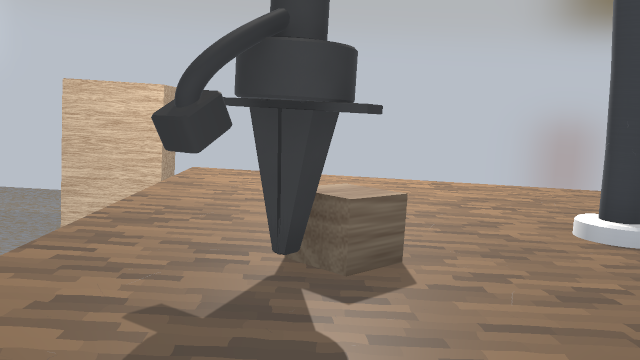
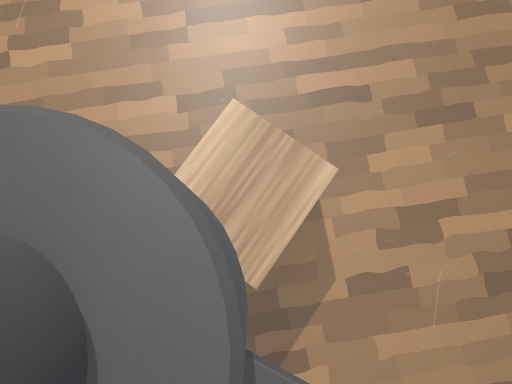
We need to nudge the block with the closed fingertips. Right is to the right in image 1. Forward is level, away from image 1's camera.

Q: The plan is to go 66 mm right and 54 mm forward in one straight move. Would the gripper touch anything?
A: Yes.
